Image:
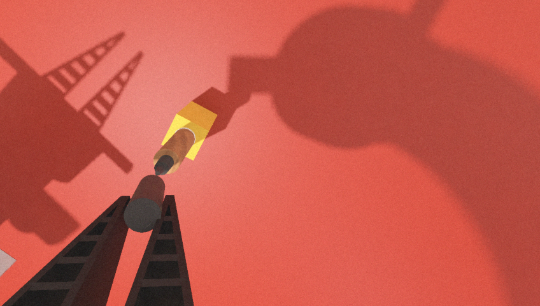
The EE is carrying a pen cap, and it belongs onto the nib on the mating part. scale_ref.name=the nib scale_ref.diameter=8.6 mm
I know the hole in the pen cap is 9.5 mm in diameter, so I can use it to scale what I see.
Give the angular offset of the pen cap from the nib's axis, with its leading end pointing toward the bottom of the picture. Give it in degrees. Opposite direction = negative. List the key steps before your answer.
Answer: Leading end at (152, 187)
50 mm back along its center line: (142, 215)
If it were straight, that would be at (111, 242)
The difference has a component of 23.8 px toward the top of the picture
At about 2.65 px/mm, that's 23.8 / 2.65 = 9.0 mm
Its back end leans asin(9.0 / 50) = 10° that way, so its leading end points toward the bottom of the picture
Final answer: 10
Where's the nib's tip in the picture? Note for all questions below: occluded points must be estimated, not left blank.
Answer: (157, 173)
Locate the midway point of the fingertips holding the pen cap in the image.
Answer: (149, 203)
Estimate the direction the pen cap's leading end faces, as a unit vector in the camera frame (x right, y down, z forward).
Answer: [-0.26, -0.10, 0.96]
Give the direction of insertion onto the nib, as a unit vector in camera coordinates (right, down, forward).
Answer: [-0.04, -0.29, 0.96]
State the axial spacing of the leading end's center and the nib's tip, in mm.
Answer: 17.8 mm
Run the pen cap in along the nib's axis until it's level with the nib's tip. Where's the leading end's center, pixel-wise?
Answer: (161, 174)
